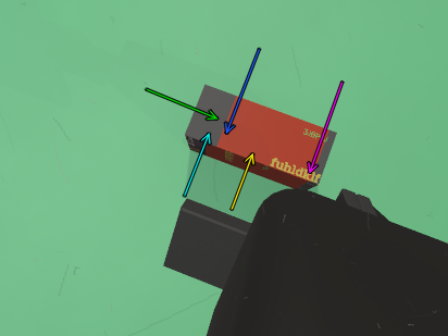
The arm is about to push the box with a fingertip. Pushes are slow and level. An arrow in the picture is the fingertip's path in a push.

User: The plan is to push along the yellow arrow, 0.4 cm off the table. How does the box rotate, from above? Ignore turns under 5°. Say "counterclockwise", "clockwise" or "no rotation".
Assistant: no rotation
